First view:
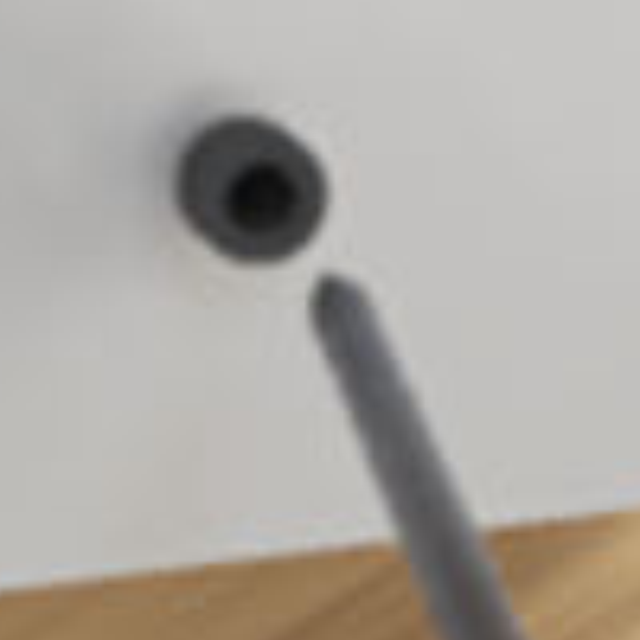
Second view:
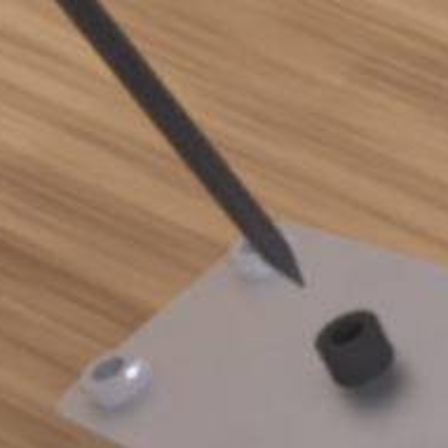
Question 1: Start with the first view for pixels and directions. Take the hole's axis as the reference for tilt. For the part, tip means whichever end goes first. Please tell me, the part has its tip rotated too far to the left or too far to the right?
Too far to the right.

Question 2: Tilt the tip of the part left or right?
Left

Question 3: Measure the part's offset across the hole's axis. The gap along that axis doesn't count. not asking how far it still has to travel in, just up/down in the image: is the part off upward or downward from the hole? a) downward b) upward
a

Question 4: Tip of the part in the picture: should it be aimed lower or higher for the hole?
lower

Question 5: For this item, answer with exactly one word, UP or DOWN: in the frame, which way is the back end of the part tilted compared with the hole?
DOWN

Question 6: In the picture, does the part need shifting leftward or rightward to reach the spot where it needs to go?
It needs shifting leftward.

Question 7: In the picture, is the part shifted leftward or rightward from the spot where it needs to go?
It's shifted rightward.

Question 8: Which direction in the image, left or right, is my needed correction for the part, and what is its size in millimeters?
Left, 0.9 mm
